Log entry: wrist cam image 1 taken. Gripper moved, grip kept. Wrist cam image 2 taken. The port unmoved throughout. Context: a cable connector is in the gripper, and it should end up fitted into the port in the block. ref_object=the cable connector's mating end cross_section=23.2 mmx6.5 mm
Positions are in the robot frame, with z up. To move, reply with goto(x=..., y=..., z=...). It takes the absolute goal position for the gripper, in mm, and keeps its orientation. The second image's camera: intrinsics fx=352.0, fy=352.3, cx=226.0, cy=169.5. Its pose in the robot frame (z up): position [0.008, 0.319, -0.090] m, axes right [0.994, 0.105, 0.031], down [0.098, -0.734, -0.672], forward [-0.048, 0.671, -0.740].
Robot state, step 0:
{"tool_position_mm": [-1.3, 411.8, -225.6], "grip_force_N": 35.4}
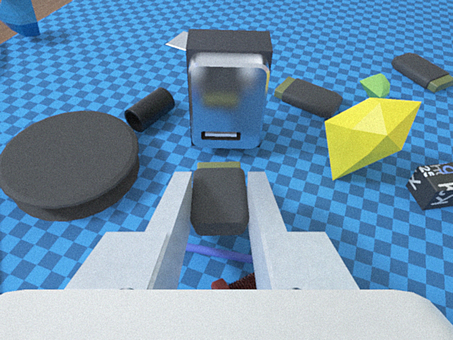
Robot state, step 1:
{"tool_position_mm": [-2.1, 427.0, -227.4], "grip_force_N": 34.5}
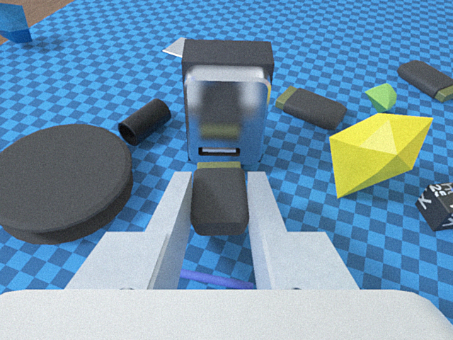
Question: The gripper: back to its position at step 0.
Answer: goto(x=-1.3, y=411.8, z=-225.6)

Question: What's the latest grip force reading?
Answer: 34.5 N
